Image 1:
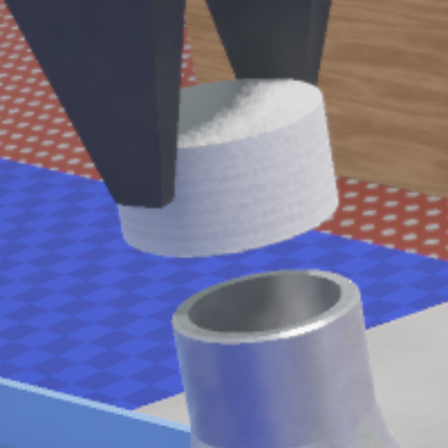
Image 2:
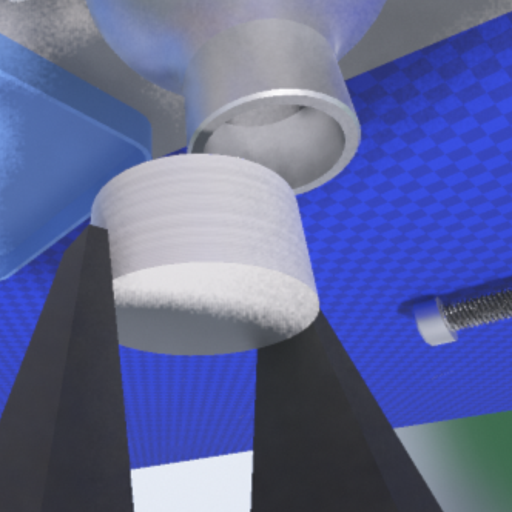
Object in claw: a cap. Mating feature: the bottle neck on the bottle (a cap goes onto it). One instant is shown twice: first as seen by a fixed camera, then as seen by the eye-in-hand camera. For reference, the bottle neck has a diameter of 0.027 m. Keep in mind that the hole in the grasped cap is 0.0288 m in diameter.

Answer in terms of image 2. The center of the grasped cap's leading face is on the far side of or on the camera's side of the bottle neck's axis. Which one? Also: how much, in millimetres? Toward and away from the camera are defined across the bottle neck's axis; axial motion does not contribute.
far side, 2.3 mm
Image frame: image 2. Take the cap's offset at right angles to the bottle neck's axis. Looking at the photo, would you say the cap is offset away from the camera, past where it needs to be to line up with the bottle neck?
Yes
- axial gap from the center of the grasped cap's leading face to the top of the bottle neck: 8.8 mm
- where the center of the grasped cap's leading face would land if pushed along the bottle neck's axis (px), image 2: x=190, y=172
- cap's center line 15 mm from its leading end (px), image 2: x=198, y=309
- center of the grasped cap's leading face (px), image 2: x=192, y=216
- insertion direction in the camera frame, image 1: [0.14, 0.91, 0.40]
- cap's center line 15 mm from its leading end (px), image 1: x=214, y=119
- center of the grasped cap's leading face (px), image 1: x=230, y=218
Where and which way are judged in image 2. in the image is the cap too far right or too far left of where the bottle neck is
too far left
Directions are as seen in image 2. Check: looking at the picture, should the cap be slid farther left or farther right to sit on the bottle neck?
Farther right
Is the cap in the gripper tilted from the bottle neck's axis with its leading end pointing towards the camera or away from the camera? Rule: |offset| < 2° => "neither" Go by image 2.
neither
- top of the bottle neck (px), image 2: x=272, y=153
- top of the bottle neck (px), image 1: x=265, y=302
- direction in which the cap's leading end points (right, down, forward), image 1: [0.14, 0.91, 0.40]
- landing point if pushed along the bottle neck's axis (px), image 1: x=240, y=274
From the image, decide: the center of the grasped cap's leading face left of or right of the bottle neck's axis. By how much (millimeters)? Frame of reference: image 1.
left, 2.8 mm
